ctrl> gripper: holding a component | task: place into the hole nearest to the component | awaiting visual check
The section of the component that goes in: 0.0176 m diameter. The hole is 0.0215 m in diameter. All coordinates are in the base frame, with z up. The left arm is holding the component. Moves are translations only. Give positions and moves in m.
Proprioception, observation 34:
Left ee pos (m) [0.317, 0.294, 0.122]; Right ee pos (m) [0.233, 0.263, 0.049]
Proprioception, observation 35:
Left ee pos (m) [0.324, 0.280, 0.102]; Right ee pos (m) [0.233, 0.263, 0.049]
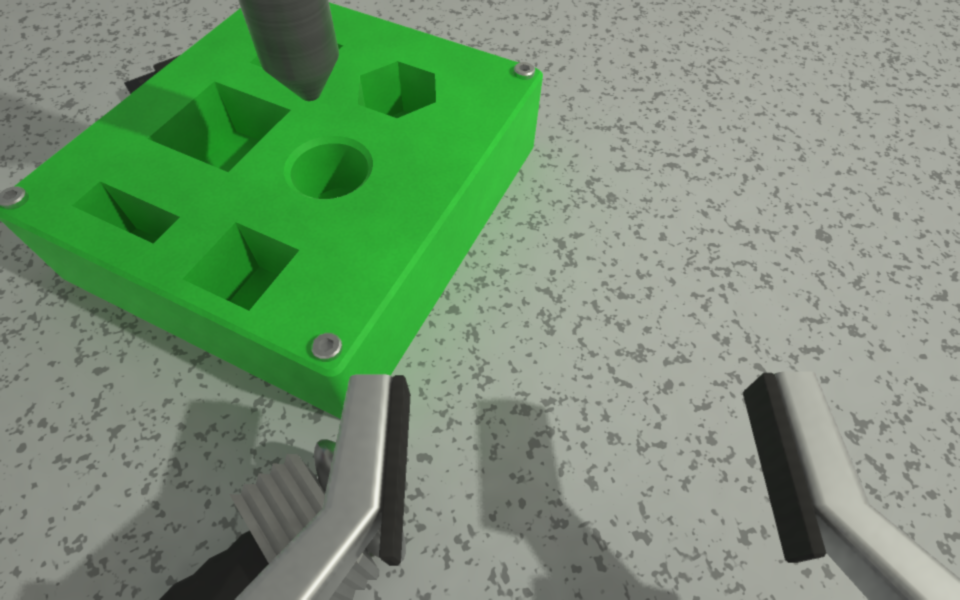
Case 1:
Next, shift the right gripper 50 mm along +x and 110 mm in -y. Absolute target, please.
[0.283, 0.153, 0.049]
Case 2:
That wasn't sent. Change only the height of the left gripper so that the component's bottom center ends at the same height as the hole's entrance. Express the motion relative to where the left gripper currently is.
[0.000, 0.000, -0.024]
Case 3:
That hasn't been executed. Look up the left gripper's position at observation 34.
[0.317, 0.294, 0.122]
